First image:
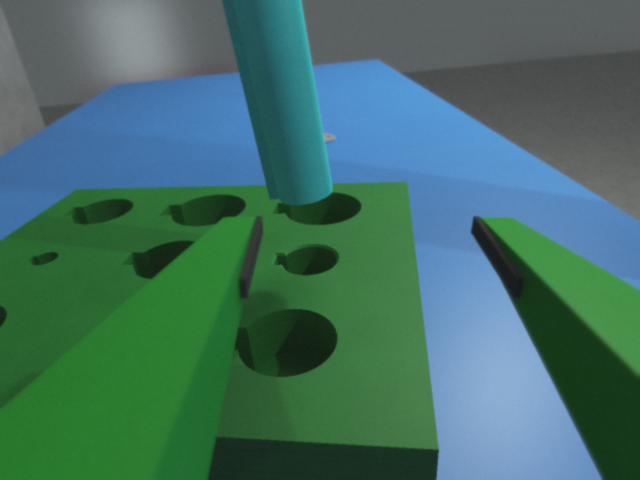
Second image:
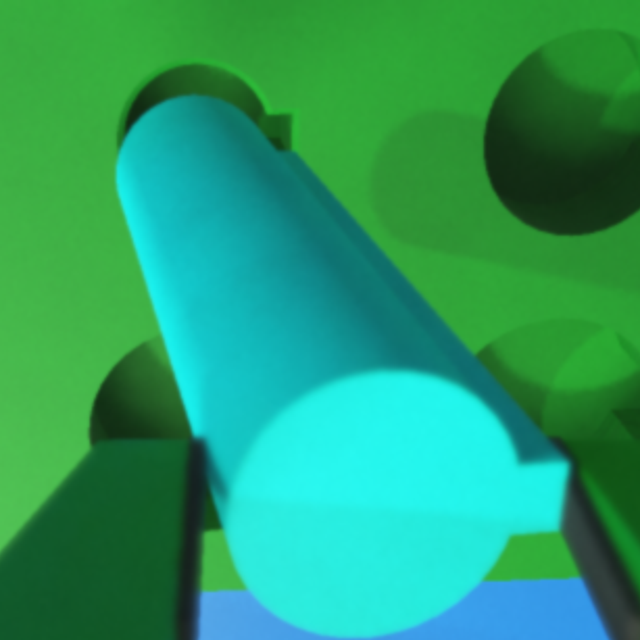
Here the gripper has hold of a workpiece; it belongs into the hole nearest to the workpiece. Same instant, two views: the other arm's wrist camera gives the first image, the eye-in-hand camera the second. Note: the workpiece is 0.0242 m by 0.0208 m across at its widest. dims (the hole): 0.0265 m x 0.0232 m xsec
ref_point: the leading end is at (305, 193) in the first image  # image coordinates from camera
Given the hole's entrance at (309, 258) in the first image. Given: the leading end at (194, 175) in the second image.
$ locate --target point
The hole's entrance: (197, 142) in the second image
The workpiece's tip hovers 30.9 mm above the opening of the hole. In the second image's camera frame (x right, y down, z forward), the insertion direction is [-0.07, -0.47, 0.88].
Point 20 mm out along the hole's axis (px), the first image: (305, 216)
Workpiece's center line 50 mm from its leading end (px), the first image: (278, 54)
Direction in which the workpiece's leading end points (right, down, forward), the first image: [0.17, 0.87, 0.47]
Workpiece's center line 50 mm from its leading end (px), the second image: (259, 296)
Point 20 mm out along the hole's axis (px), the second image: (203, 173)
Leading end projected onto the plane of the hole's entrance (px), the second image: (187, 126)
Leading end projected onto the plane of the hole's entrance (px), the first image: (312, 261)
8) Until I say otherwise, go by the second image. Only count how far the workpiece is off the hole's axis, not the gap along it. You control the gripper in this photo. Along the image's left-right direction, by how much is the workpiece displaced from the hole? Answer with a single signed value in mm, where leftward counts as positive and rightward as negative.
+1.6 mm
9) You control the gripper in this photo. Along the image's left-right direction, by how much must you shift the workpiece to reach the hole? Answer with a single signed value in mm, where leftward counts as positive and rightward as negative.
-1.6 mm
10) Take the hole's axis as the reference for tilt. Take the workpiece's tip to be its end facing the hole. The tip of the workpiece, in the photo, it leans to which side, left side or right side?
left
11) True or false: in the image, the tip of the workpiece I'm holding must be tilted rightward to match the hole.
True
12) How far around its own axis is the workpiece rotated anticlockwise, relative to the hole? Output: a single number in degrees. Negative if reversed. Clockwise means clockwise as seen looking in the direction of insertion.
0
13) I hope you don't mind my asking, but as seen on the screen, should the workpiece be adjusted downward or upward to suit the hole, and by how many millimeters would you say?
Downward, 2.5 mm
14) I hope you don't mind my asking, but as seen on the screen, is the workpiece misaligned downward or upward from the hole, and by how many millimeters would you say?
Upward, 2.5 mm
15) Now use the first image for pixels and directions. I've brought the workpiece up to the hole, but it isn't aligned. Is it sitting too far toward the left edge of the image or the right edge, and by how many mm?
The right edge, 1.1 mm
